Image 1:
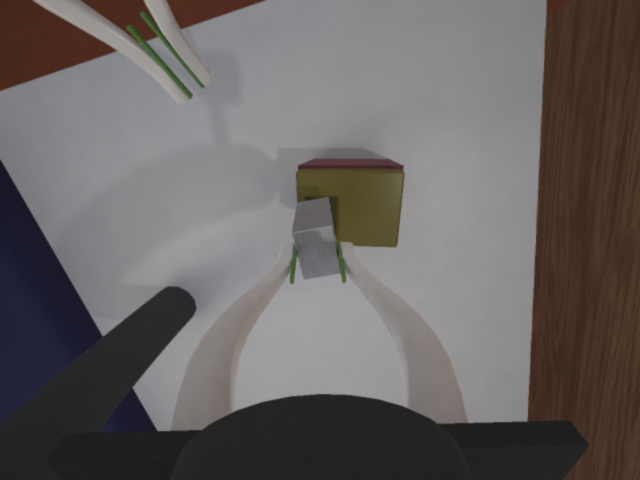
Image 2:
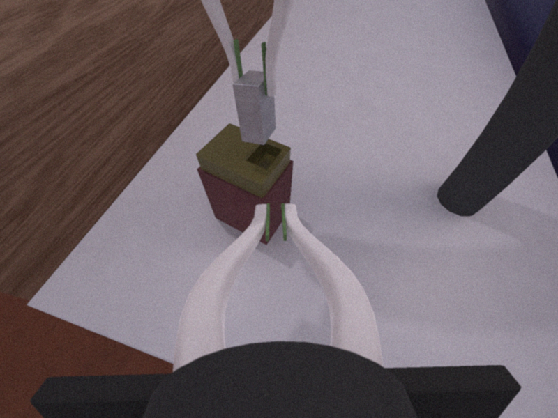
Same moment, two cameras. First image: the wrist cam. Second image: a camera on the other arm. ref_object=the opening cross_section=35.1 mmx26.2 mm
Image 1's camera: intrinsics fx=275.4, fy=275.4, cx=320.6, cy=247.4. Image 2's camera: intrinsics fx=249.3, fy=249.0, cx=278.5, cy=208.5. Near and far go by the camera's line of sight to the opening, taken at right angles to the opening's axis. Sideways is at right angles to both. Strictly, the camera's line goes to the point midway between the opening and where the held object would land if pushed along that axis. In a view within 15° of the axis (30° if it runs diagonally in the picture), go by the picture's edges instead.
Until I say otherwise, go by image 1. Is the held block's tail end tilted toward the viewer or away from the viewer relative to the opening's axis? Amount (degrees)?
away, 3°
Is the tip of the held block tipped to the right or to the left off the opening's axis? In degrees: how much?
left, 9°
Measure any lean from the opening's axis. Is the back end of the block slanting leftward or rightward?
It slants rightward.
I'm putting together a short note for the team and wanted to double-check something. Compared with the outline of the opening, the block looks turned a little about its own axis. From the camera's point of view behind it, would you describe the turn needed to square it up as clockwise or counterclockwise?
Clockwise
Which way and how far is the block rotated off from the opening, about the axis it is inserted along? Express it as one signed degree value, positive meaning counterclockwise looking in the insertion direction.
+10°
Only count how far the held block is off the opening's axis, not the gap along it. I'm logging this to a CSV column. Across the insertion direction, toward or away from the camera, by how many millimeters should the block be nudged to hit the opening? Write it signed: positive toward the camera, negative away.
-6.2
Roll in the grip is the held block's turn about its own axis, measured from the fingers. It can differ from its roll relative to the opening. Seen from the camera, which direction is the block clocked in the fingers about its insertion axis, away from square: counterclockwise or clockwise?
counterclockwise
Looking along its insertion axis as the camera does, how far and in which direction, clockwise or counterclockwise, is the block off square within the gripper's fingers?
It's 10° counterclockwise off square in the fingers.
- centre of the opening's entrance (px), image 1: (321, 218)
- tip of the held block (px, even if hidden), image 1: (316, 219)
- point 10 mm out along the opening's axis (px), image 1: (319, 221)
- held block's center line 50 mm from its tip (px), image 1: (317, 251)
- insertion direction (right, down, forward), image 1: [0.11, -0.36, 0.93]
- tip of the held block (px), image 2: (259, 135)
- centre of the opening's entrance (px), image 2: (264, 153)
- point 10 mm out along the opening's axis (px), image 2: (264, 146)
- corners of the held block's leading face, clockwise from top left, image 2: (255, 126), (275, 128), (263, 144), (243, 141)
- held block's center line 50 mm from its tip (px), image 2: (253, 82)
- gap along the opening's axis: 30.6 mm
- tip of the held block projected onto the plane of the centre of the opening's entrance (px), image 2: (261, 157)
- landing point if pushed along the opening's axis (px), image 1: (321, 210)
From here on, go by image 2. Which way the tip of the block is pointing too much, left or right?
It points too much to the right.
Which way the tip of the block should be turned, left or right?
It should be turned to the left.
